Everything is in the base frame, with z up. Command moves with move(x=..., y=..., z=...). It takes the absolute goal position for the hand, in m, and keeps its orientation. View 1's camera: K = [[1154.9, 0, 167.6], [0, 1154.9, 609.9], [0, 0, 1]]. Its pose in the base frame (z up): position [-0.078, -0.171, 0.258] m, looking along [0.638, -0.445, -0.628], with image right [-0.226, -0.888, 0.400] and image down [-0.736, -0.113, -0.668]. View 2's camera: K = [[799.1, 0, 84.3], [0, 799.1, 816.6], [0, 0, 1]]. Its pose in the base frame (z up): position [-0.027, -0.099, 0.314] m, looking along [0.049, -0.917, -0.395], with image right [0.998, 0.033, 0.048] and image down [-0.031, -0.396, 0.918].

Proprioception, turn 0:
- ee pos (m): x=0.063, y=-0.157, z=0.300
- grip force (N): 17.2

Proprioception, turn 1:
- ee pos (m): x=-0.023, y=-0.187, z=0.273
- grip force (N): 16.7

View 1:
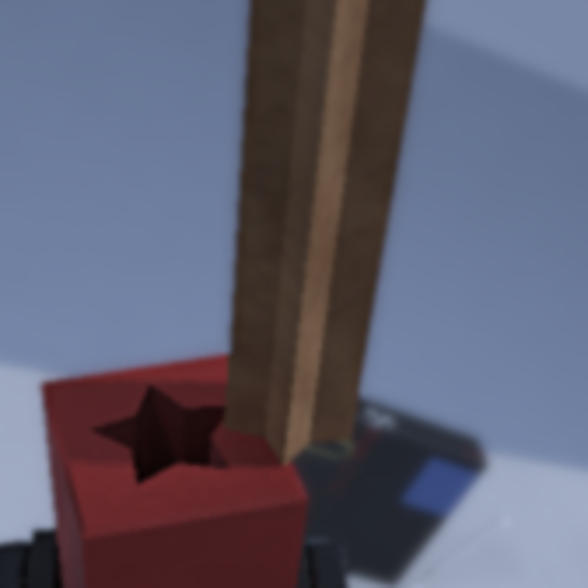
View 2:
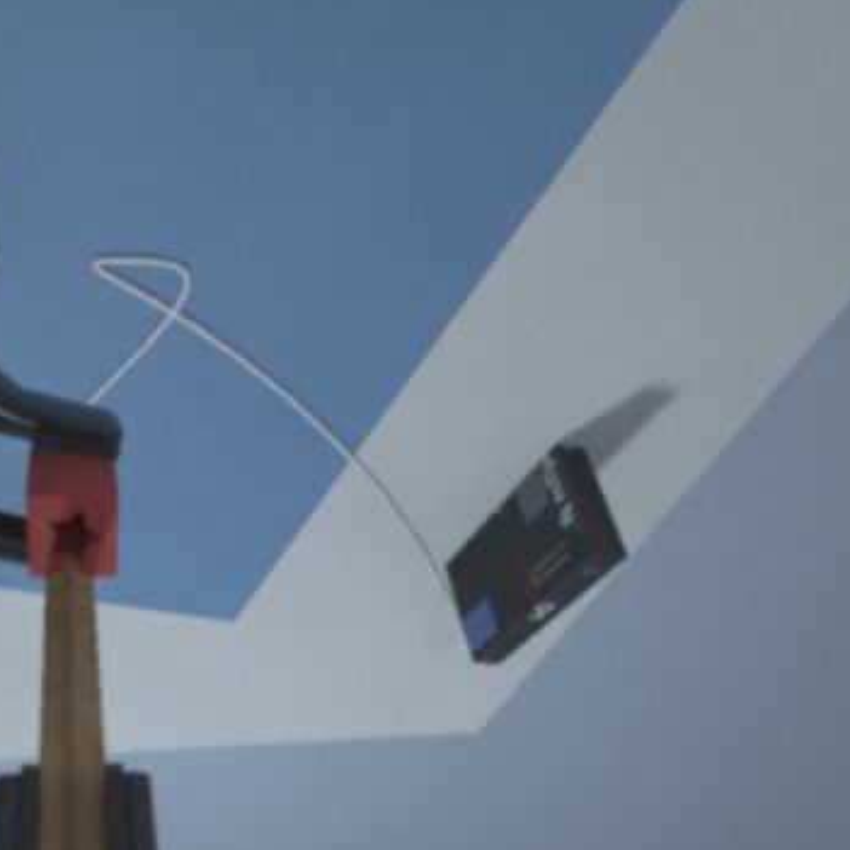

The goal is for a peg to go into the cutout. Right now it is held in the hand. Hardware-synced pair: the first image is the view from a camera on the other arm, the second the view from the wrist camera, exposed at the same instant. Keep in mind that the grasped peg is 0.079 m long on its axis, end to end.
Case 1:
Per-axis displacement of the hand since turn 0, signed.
x=-0.086, y=-0.030, z=-0.027

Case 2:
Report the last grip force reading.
16.7 N

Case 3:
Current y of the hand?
-0.187
